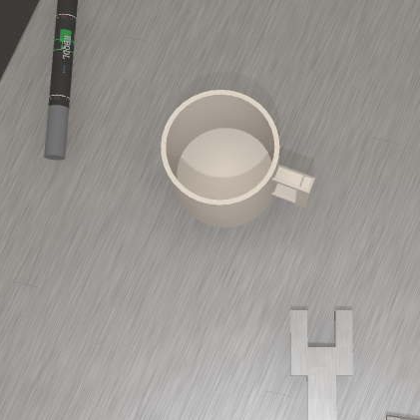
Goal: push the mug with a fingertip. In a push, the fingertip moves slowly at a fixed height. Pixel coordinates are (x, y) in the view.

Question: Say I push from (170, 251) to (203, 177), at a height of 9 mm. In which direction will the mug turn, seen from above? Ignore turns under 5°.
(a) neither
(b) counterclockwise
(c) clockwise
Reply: c
